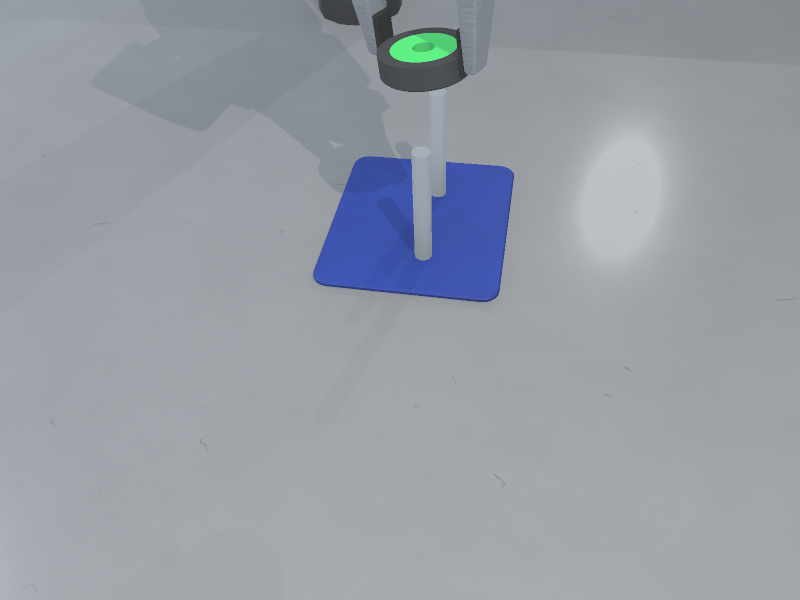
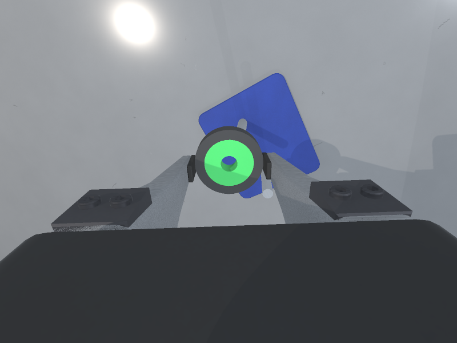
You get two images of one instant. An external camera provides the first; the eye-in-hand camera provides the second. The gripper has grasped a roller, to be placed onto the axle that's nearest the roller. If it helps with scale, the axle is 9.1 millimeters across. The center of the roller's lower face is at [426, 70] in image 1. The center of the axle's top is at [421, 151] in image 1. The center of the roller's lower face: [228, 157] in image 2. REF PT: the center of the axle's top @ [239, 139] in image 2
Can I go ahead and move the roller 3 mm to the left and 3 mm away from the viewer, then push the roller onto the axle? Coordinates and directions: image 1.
No. Swing the roller's tail end 5° to the right and 4° toward the viewer, pivoting on its leading end. Then make that move, and slide it straight on.
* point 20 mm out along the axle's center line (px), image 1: [420, 114]
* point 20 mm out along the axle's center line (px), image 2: [237, 147]
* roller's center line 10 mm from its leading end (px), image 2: [229, 163]
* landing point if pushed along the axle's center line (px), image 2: [234, 139]
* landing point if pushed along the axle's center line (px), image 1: [427, 155]
